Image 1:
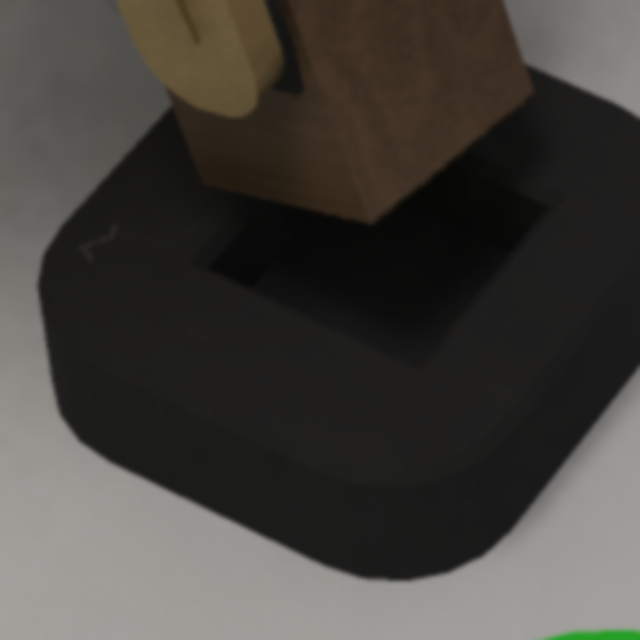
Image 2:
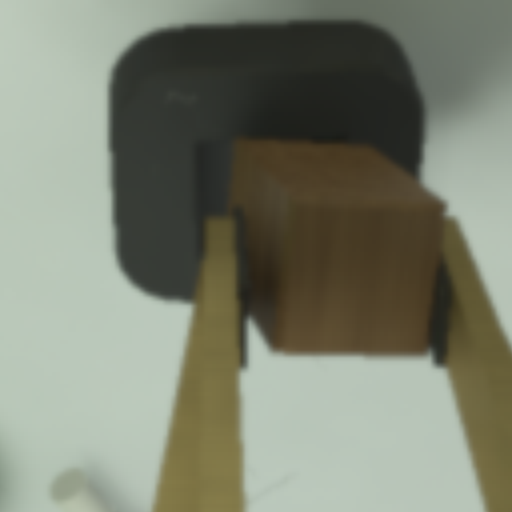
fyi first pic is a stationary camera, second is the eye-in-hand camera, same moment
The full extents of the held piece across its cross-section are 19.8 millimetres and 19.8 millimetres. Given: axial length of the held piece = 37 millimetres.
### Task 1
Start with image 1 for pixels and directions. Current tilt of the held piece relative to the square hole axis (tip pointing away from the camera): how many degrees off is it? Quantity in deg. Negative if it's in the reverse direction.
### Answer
-19
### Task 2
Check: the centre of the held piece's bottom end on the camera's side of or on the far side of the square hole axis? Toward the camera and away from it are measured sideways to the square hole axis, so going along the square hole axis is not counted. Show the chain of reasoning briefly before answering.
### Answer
Image 1: tip at (371, 146), square hole at (378, 228)
Image 2: tip at (294, 208), square hole at (269, 200)
Let g be the gap along the axis, d the offset away from image 1's camera, and s the offset to the right in image 1
s ≈ -0.2 mm
In image 1 it looks 6.7 mm out along the axis: 0.67 g + 0.74 d = 6.7
In image 2 it looks 1.8 mm out along the axis: 0.6 g - 0.36 d + 0.71 s = 1.8
Solving: g = 5.6 mm, d = 4.0 mm
Answer: far side
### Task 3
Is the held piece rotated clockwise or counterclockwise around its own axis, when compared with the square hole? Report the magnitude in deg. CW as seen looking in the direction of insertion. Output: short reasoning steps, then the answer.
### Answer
Across its tip, its midline runs from (295, 206) to (444, 88)
Matched to the square hole, that would run from (307, 208) to (432, 86)
So it's rolled about 8° clockwise
Answer: clockwise, 8°
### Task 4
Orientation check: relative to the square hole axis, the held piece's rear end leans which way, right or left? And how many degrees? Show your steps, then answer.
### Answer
Tip at (371, 146)
10 mm back along its center line: (332, 40)
If it were straight, that would be at (366, 59)
The difference has a component of 32.5 px left
At about 12.64 px/mm, that's 32.5 / 12.64 = 2.6 mm
Its rear end leans asin(2.6 / 10) = 15° that way, so its tip points right
Answer: left, 15°
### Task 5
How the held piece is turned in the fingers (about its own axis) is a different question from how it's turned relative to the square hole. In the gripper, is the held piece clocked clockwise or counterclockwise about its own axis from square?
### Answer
clockwise
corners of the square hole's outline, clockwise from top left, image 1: (342, 105), (549, 198), (417, 358), (205, 260)
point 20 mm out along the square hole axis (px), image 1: (369, 56)
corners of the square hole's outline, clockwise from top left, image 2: (200, 146), (340, 140), (334, 250), (202, 256)
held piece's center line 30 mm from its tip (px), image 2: (347, 265)
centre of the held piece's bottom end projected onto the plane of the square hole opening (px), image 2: (290, 185)
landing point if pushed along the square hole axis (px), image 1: (373, 193)
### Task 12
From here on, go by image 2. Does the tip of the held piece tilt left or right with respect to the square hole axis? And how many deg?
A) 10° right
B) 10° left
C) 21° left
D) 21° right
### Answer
B
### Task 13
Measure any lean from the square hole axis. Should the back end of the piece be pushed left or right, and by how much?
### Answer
Left, 10°
